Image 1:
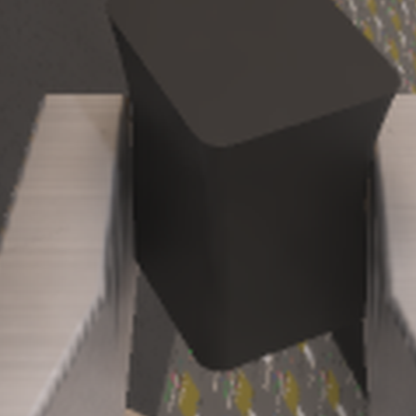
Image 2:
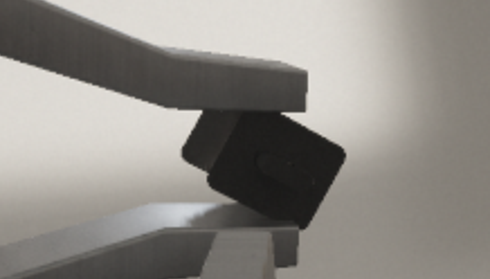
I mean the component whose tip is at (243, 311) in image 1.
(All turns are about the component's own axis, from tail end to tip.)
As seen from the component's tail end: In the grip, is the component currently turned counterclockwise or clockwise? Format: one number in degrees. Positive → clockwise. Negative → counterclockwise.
-27
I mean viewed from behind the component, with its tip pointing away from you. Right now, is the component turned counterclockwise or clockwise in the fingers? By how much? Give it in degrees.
27° counterclockwise
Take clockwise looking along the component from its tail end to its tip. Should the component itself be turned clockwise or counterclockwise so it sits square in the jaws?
Clockwise
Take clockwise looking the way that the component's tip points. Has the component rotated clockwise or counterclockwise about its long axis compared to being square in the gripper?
Counterclockwise
